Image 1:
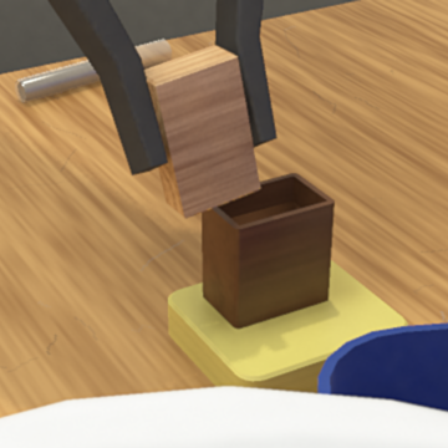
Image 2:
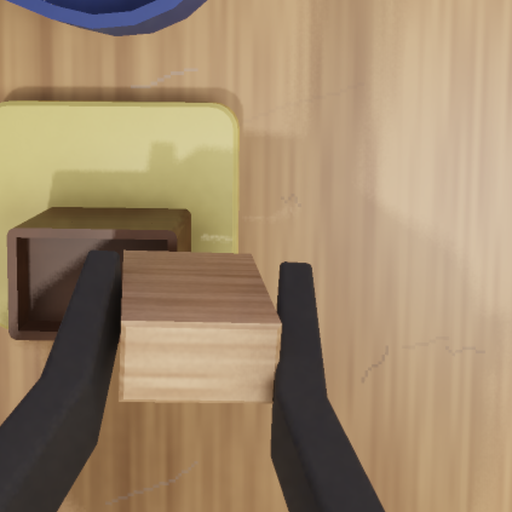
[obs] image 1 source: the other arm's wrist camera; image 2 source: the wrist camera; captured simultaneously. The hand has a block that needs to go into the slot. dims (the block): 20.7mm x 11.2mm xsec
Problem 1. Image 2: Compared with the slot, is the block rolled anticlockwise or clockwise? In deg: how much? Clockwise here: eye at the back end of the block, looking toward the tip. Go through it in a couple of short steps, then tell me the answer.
Across its tip, its midline runs from (126, 282) to (245, 285)
Matched to the slot, that would run from (126, 284) to (245, 282)
So it's rolled about 3° clockwise
So: Clockwise, 3°

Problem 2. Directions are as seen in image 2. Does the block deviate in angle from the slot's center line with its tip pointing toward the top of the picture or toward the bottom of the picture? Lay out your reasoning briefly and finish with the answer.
Tip at (186, 283)
30 mm back along its center line: (198, 351)
If it were straight, that would be at (166, 328)
The difference has a component of 23.4 px toward the bottom of the picture
At about 7.31 px/mm, that's 23.4 / 7.31 = 3.2 mm
Its back end leans asin(3.2 / 30) = 6° that way, so its tip points toward the top of the picture
So: Up

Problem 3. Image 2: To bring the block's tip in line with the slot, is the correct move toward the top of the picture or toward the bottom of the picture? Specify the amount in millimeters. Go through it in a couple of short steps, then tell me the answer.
Tip at (186, 283), slot at (91, 285)
Gap along the axis ≈ 5.8 mm
Pushed straight in, it lands at (189, 276)
Its miss has a component of 10.0 px toward the top of the picture
Scale that way ≈ 5.77 px/mm
Offset = 10.0 / 5.77 = 1.7 mm
So: Down, 1.7 mm

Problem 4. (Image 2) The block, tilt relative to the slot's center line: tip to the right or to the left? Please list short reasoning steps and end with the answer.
Tip at (186, 283)
30 mm back along its center line: (198, 351)
If it were straight, that would be at (166, 328)
The difference has a component of 31.2 px to the right
At about 7.46 px/mm, that's 31.2 / 7.46 = 4.2 mm
Its back end leans asin(4.2 / 30) = 8° that way, so its tip points to the left
So: Left
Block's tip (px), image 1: (213, 197)
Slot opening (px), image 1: (267, 199)
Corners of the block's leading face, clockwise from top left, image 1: (170, 204), (239, 177), (257, 190), (186, 218)
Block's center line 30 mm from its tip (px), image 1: (190, 81)
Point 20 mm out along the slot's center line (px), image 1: (269, 126)
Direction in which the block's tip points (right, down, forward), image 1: [0.19, 0.81, 0.55]
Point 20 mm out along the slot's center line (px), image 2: (67, 312)
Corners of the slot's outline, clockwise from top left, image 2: (16, 237), (167, 239), (167, 334), (17, 330)
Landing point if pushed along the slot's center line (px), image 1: (213, 218)
